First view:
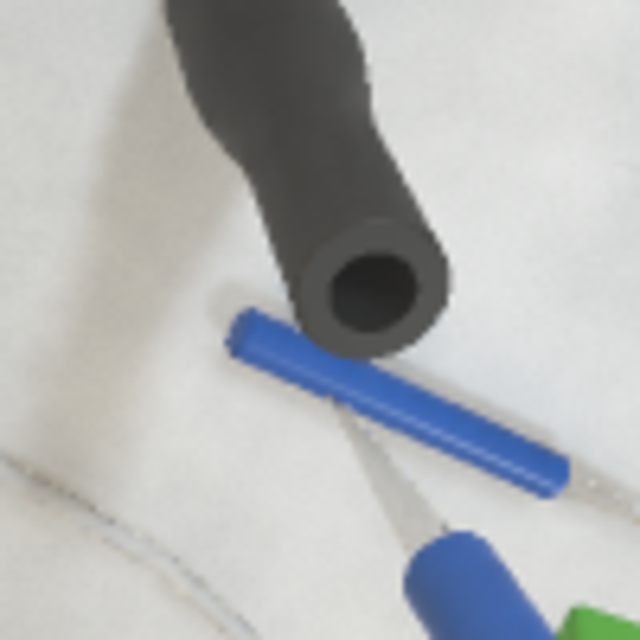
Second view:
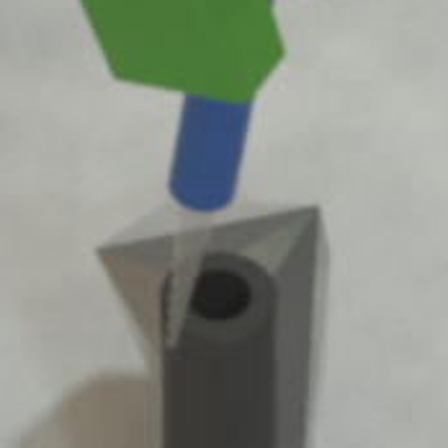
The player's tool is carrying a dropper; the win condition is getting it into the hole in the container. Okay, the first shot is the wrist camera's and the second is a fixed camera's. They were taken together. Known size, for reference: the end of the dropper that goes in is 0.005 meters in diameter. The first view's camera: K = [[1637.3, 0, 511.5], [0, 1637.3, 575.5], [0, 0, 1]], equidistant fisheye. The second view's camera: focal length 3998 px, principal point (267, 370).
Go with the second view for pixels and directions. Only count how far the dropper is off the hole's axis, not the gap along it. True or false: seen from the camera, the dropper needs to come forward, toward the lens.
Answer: False

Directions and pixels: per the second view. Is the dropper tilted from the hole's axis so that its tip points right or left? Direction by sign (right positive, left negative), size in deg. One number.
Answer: -8

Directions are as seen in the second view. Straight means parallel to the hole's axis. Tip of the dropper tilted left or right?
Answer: Left

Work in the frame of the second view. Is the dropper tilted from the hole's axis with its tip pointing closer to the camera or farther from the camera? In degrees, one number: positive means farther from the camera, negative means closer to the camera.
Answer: -1

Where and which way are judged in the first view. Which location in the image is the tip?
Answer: (332, 398)

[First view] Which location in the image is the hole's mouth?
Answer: (373, 292)

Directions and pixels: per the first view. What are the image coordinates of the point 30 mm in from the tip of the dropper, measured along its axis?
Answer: (446, 569)

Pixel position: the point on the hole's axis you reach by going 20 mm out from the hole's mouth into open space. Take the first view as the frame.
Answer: (422, 404)

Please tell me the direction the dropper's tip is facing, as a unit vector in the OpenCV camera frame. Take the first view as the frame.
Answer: [-0.40, -0.56, 0.73]

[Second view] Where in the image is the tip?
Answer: (171, 345)

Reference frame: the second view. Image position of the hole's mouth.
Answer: (218, 295)

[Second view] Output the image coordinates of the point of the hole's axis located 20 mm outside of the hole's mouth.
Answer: (218, 194)

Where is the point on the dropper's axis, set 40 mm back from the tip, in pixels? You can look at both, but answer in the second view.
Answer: (211, 135)

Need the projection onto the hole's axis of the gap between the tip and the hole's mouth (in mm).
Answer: 1.5 mm

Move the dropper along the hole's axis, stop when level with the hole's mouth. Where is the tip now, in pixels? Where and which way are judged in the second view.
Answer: (171, 352)

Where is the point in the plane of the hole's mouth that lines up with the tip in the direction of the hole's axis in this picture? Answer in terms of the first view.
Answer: (329, 390)
